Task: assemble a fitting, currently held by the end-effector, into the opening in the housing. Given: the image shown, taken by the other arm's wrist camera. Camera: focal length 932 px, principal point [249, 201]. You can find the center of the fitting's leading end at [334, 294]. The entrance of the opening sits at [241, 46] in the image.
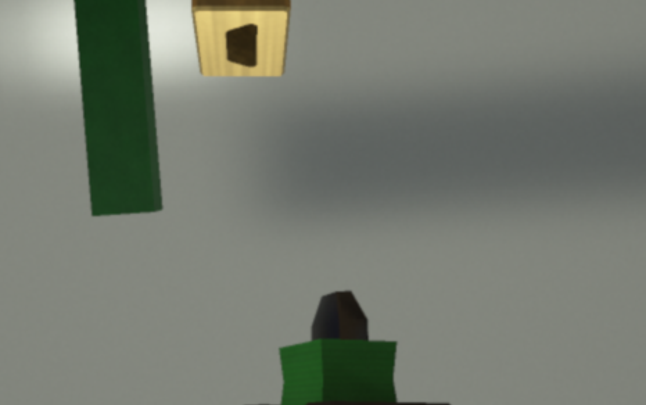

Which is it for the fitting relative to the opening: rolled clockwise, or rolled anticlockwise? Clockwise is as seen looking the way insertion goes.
clockwise

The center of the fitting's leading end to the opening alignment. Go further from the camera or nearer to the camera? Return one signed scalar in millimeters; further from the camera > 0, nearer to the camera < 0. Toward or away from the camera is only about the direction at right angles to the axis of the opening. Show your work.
Leading end at [334, 294], opening at [241, 46]
Gap along the axis ≈ 28.6 mm
Pushed straight in, it lands at [329, 58]
Its miss has a component of 12.9 px further from the camera
Scale that way ≈ 3.25 px/mm
Offset = 12.9 / 3.25 = 4.0 mm
=> -4.0

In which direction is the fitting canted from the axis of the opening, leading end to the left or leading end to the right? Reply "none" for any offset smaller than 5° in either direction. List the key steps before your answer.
Leading end at [334, 294]
10 mm back along its center line: [336, 383]
If it were straight, that would be at [336, 383]
The difference has a component of 0.0 px to the right
At about 9.01 px/mm, that's 0.0 / 9.01 = 0.0 mm
Its tail end leans asin(0.0 / 10) = 0° that way
=> none

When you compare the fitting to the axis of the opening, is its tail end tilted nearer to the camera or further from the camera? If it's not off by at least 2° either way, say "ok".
ok

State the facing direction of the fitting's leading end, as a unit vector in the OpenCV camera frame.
[0.00, -0.97, 0.23]
